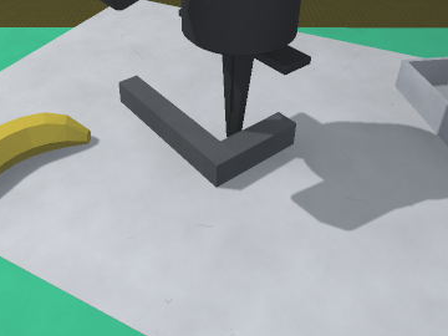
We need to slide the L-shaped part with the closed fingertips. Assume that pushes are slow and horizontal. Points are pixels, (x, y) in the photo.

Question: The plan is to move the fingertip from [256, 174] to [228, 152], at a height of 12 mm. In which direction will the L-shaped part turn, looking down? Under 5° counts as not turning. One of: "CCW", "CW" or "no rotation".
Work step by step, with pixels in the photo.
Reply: In the photo, it goes mostly left.
The center of mass is at [197, 130].
The push's line passes through the center of mass.
Pushing left, through the center of mass, slides it with almost no turn.
Answer: no rotation
